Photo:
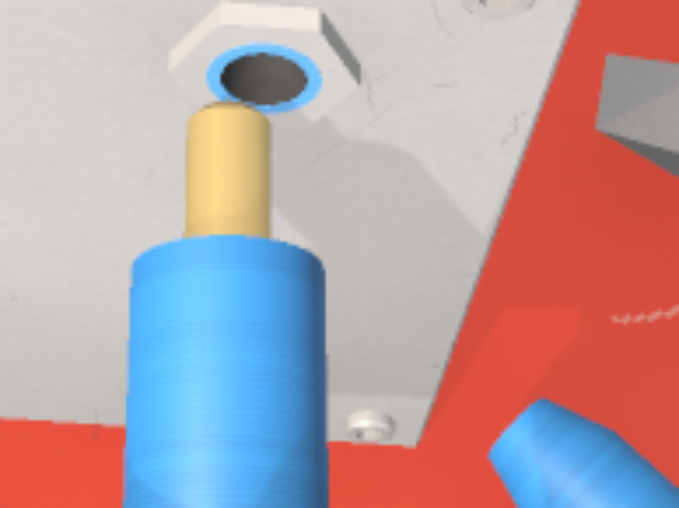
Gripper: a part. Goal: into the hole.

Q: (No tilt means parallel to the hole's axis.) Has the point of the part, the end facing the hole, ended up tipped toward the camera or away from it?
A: Toward the camera
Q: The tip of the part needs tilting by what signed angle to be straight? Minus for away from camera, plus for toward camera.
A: -9°
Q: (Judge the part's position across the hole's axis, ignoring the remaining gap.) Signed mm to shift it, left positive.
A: -2.2 mm
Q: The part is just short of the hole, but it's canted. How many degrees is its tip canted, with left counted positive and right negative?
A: +3°
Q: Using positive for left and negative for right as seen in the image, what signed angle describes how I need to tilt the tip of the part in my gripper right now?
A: -3°
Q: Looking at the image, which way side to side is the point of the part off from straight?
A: Left
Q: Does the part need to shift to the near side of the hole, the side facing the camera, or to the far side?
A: near
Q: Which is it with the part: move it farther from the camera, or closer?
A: Move it closer to the camera, 0.9 mm.
